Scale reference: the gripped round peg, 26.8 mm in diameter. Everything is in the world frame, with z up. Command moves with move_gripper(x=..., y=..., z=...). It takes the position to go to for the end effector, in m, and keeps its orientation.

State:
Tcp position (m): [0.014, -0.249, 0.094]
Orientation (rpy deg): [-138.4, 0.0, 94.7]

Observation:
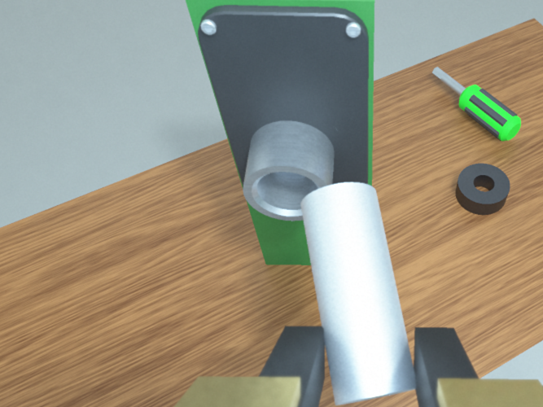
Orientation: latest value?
[-138.4, 0.0, 94.7]

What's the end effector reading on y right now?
-0.249 m

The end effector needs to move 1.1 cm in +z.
move_gripper(x=0.014, y=-0.249, z=0.105)
